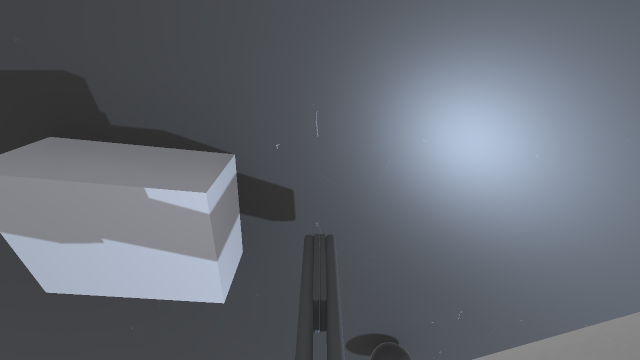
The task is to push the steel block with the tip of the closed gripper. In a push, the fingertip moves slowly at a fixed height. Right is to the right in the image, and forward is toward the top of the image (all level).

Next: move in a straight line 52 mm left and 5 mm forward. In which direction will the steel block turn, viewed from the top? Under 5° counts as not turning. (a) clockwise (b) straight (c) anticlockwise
b
